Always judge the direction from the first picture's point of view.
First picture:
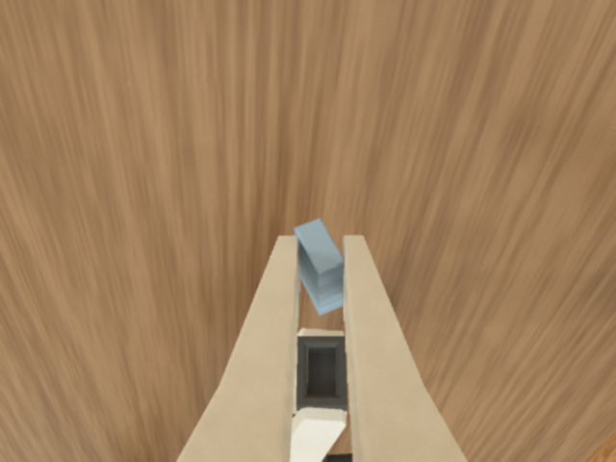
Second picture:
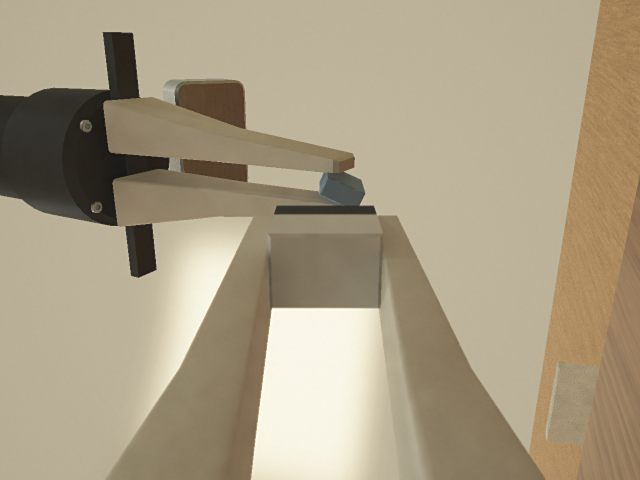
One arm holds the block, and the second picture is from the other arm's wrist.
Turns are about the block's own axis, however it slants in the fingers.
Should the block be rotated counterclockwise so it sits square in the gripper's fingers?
No
